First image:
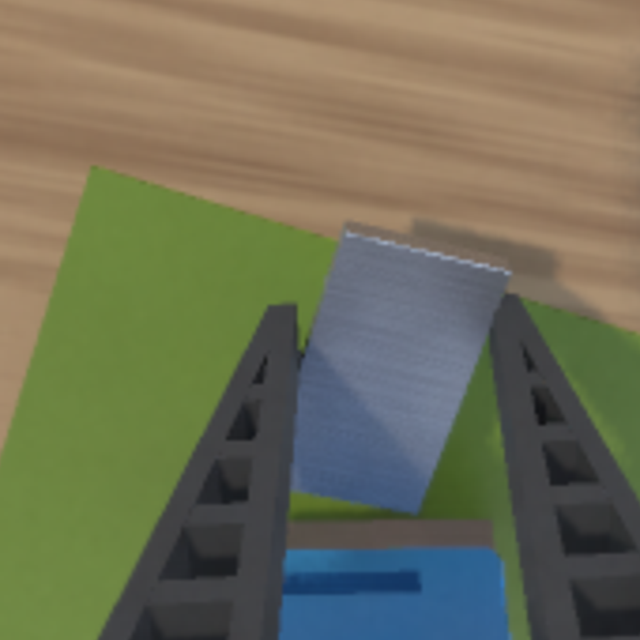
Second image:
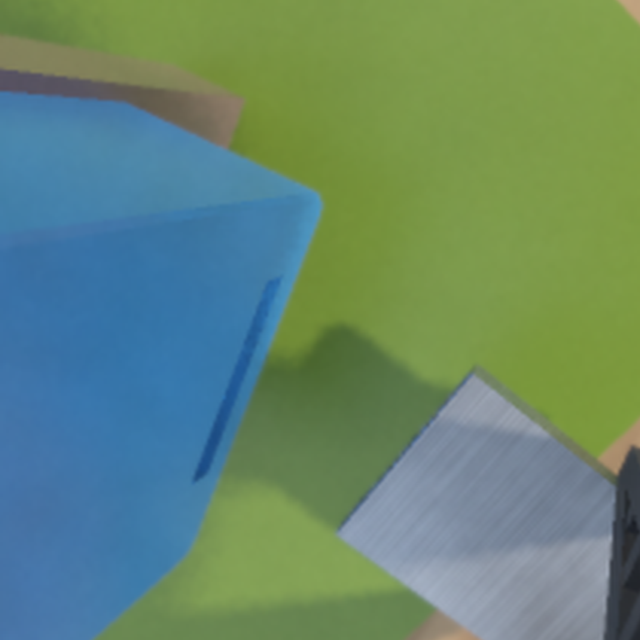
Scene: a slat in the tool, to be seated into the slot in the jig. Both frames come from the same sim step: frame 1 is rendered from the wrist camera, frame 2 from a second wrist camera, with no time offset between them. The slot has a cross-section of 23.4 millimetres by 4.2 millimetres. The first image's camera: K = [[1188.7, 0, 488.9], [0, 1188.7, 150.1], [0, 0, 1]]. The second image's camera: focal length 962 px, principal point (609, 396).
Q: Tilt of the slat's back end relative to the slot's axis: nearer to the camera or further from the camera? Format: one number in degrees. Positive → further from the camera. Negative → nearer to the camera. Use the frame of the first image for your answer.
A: +4

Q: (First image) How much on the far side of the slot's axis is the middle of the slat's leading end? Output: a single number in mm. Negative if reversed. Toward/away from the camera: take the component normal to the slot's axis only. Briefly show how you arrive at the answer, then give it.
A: The first image: tip at (340, 491), slot at (344, 583)
The second image: tip at (405, 448), slot at (236, 381)
Let g be the gap along the axis, d the offset away from the first image's camera, and s the offset to the right in the first image
s ≈ -0.5 mm
In the first image it looks 12.7 mm out along the axis: 0.65 g + 0.76 d = 12.7
In the second image it looks 17.8 mm out along the axis: 0.96 g + 0.24 d + 0.11 s = 17.8
Solving: g = 18.3 mm, d = 1.0 mm
=> +1.0

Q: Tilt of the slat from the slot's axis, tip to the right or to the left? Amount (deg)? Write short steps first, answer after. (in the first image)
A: Tip at (340, 491)
30 mm back along its center line: (400, 325)
If it were straight, that would be at (340, 328)
The difference has a component of 60.2 px to the right
At about 7.39 px/mm, that's 60.2 / 7.39 = 8.1 mm
Its back end leans asin(8.1 / 30) = 16° that way, so its tip points to the left
=> left, 16°
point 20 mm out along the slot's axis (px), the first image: (344, 487)
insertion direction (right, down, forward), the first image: [-0.06, 0.87, 0.49]
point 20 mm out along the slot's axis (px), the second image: (416, 463)
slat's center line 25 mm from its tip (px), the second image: (587, 587)
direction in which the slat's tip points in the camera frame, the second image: [-0.76, -0.62, -0.21]
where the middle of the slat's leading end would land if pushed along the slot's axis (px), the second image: (242, 374)
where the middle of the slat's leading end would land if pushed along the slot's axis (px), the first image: (341, 577)

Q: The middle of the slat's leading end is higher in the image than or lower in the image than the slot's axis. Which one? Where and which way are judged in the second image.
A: higher
